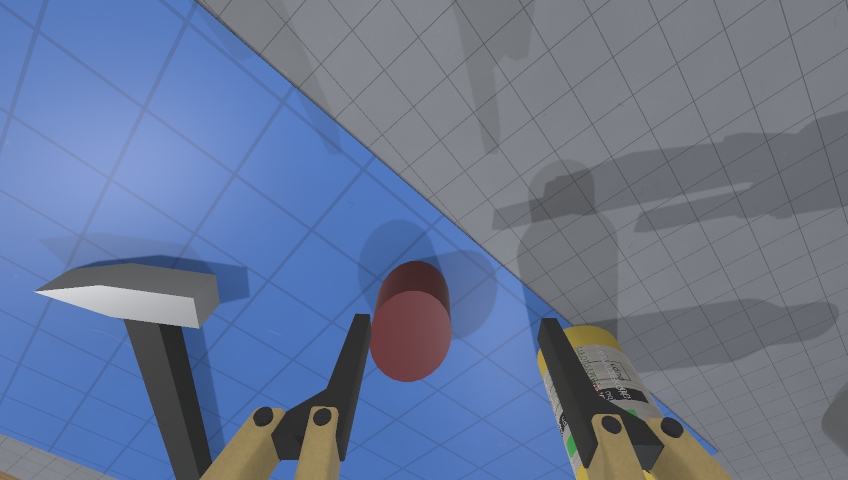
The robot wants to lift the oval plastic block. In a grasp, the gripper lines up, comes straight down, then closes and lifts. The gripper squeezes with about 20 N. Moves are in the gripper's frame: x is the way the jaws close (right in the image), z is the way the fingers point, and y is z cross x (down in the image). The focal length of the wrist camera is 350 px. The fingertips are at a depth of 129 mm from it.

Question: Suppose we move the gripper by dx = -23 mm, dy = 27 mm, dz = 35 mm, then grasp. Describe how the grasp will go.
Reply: It's held firmly, and lifts cleanly.
